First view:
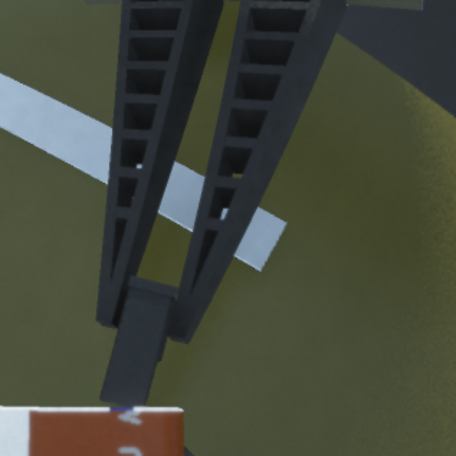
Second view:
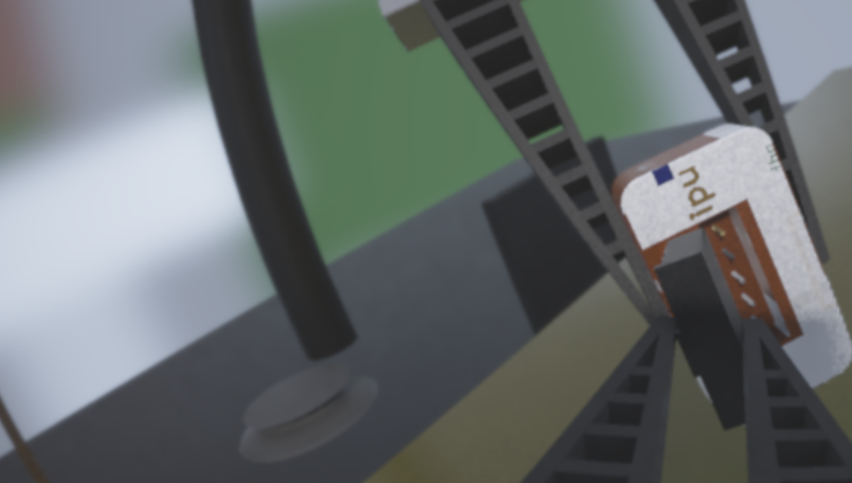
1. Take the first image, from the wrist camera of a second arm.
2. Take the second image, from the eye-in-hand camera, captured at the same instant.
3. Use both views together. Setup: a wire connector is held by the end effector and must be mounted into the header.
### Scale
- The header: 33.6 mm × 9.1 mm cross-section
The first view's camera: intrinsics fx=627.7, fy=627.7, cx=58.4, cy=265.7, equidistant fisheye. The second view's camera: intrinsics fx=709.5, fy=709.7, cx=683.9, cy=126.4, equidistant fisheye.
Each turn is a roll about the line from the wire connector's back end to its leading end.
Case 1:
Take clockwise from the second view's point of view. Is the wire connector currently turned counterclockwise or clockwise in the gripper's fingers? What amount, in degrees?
23° counterclockwise
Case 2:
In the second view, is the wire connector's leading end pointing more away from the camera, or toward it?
away
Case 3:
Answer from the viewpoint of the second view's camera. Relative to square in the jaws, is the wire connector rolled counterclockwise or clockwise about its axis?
counterclockwise
